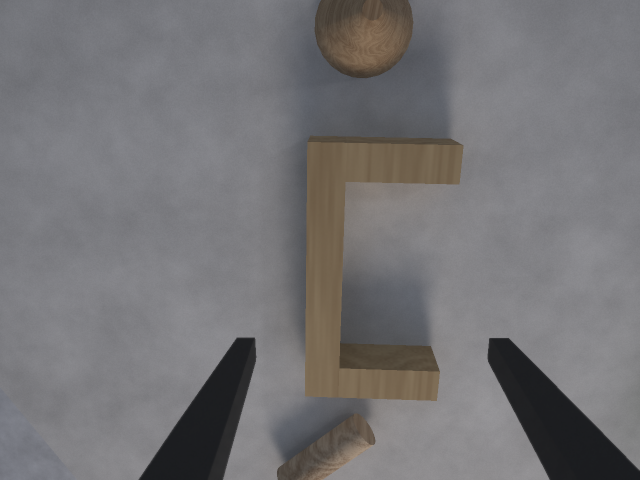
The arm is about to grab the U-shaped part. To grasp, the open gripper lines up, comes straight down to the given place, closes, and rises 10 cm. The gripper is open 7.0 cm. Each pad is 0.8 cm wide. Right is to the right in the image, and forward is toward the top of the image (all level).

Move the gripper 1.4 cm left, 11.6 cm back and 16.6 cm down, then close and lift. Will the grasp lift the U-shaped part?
No.
